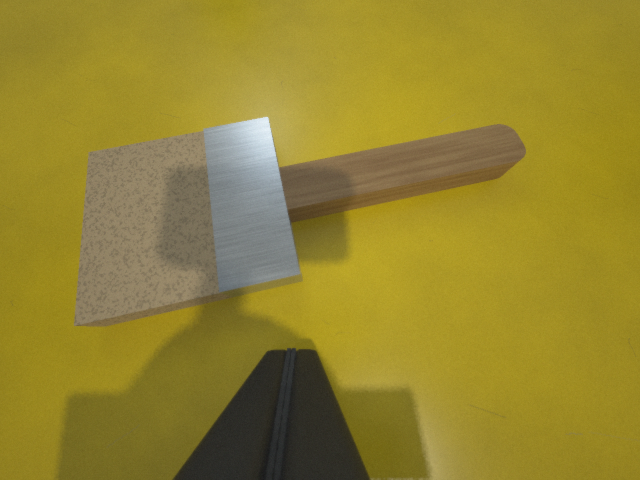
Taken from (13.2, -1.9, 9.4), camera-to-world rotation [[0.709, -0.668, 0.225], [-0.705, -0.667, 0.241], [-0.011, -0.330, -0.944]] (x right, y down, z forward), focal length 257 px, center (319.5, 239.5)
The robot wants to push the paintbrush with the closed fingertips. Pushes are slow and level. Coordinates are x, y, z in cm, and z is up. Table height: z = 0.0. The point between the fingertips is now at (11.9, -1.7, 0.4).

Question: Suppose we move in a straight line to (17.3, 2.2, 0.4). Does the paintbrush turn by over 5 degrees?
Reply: Yes.
